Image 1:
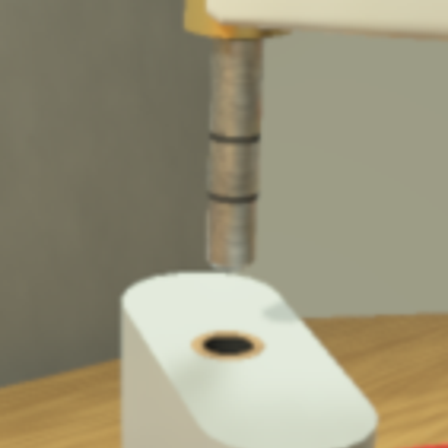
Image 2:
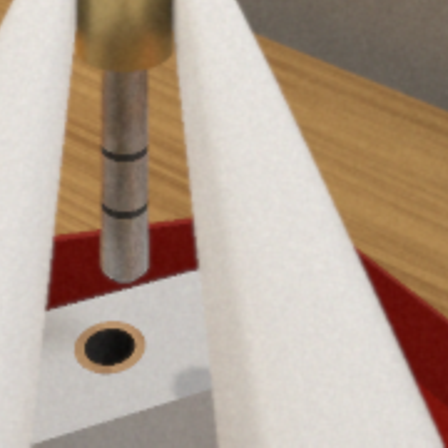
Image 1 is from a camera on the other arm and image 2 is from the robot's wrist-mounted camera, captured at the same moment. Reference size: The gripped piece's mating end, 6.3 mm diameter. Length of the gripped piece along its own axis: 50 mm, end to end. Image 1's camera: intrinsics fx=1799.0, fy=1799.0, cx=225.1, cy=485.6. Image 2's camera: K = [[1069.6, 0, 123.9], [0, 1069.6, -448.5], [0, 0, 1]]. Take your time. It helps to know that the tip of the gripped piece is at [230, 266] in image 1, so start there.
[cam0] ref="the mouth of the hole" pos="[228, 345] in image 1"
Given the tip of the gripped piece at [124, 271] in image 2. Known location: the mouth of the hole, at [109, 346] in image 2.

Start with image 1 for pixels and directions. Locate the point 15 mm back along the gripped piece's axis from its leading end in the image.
[234, 150]
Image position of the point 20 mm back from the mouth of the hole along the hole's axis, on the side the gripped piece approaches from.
[231, 197]
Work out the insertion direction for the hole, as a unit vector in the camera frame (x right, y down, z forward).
[-0.02, 0.88, 0.47]
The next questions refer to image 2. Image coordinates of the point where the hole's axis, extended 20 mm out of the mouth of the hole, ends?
[100, 197]
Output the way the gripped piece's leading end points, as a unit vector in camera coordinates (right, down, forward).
[0.00, 1.00, 0.00]
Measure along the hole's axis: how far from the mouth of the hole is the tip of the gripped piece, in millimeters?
9.9 mm
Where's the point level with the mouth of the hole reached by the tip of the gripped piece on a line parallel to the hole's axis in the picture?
[129, 345]
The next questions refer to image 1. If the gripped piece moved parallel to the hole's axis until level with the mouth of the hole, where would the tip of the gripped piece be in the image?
[228, 337]
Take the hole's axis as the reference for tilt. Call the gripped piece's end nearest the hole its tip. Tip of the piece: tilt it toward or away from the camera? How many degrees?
Away, 3.6°
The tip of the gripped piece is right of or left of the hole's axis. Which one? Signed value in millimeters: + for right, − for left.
0.0
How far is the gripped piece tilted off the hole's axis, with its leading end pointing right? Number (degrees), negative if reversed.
-0.5
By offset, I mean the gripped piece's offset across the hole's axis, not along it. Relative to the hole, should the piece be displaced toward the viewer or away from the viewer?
Toward the viewer
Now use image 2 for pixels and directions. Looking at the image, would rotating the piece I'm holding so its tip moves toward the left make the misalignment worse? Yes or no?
Yes
